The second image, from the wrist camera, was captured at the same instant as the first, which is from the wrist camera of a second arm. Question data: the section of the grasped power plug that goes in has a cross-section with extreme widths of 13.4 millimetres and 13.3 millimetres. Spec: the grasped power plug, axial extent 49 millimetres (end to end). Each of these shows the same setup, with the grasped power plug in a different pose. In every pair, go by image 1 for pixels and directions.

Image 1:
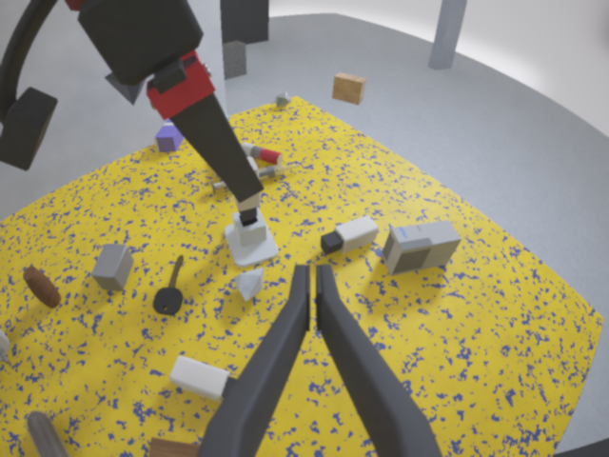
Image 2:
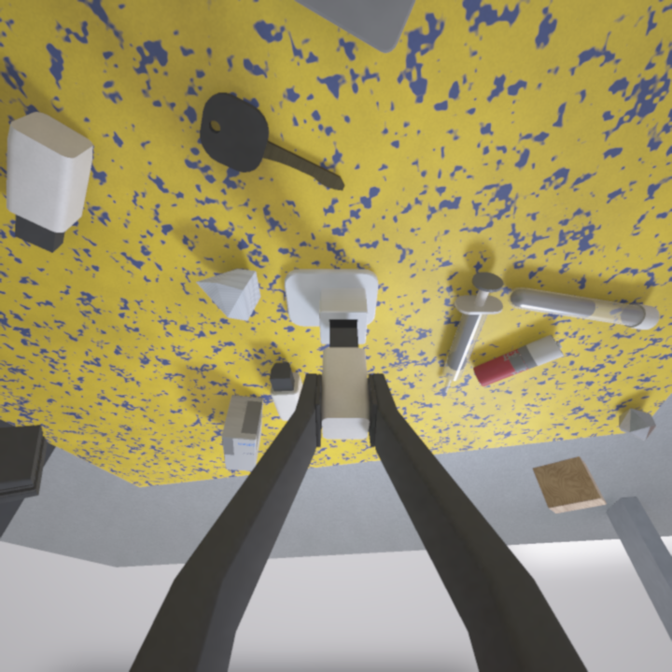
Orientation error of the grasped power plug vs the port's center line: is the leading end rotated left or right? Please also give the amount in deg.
0.0 degrees
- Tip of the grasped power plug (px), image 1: (248, 214)
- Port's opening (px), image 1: (248, 219)

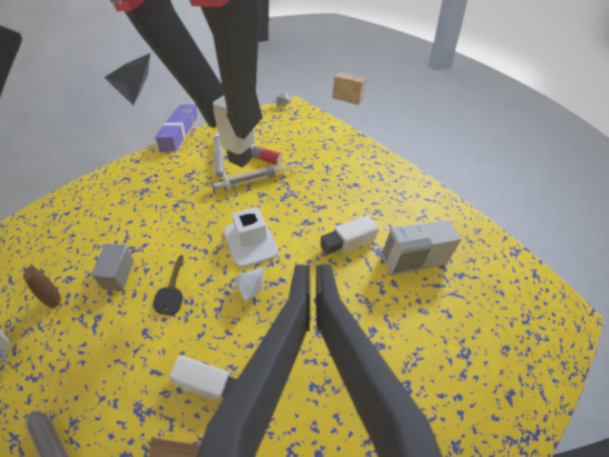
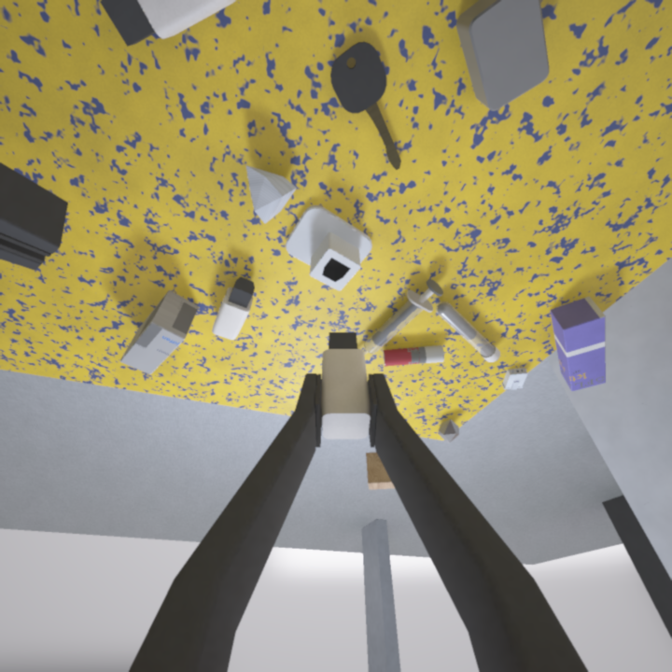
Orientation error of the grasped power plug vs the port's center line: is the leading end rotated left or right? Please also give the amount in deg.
Right, 4.6 degrees
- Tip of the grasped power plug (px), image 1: (241, 160)
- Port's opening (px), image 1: (248, 219)

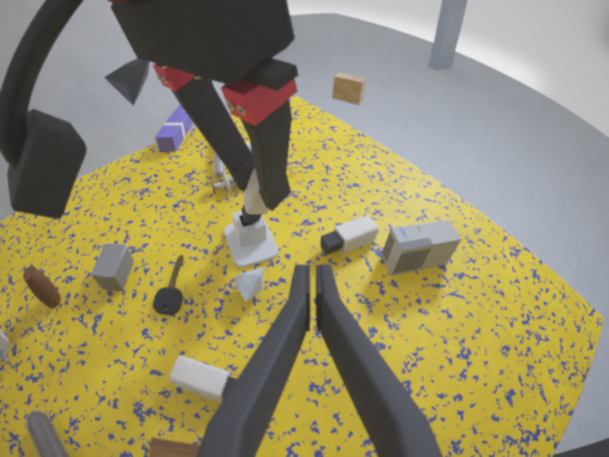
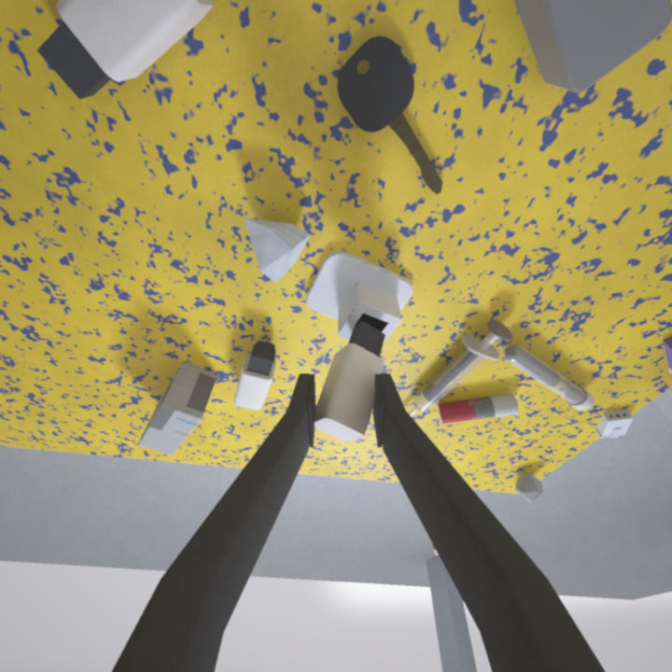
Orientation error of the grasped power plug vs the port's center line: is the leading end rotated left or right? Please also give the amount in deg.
Left, 19.3 degrees
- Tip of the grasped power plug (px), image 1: (250, 217)
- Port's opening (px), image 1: (248, 219)

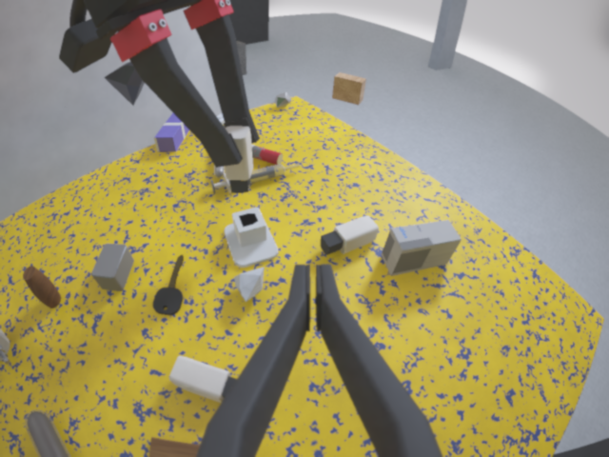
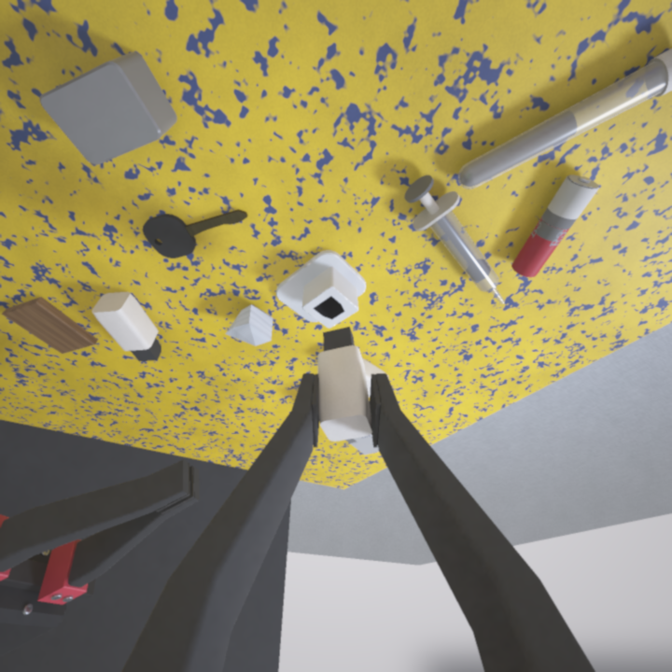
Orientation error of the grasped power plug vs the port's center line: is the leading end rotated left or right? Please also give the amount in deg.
Right, 0.5 degrees
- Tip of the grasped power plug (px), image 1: (241, 188)
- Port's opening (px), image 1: (248, 219)
